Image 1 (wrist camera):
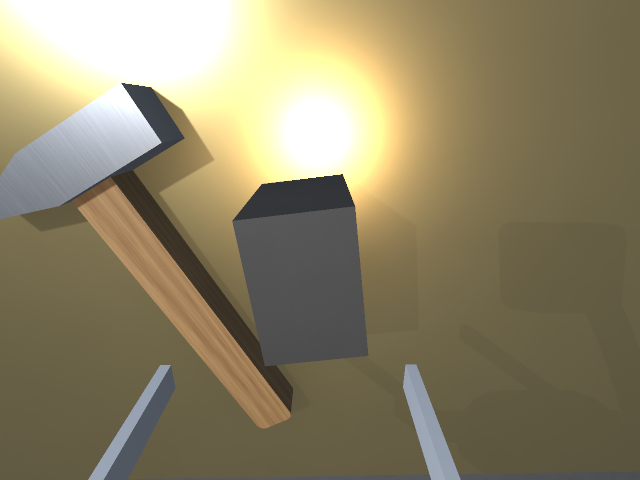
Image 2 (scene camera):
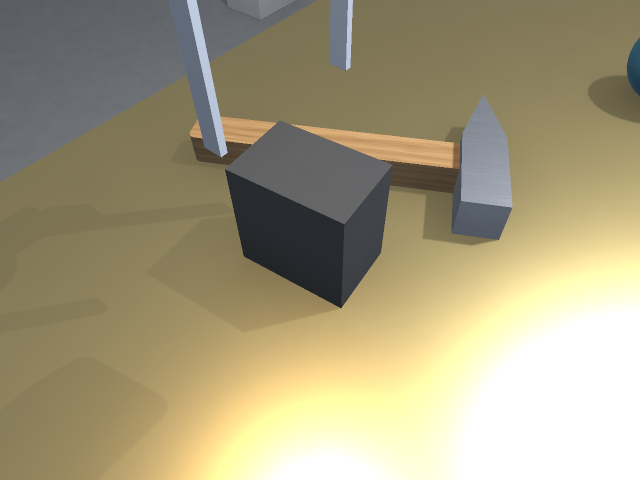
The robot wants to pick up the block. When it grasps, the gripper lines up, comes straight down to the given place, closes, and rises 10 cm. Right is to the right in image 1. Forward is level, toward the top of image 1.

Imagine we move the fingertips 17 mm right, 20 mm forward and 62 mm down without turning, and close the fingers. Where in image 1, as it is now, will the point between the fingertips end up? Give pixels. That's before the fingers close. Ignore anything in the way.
(335, 246)

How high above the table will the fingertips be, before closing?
23 mm

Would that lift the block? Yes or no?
Yes

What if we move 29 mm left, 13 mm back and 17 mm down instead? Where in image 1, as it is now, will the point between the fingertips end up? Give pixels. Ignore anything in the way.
(219, 368)

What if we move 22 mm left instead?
(221, 374)
